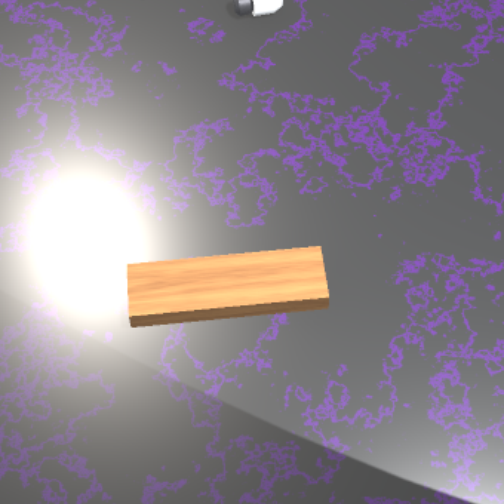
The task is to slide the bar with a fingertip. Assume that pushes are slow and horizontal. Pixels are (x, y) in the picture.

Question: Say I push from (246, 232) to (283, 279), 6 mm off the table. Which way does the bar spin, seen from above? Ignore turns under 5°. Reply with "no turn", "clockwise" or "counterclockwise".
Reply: clockwise
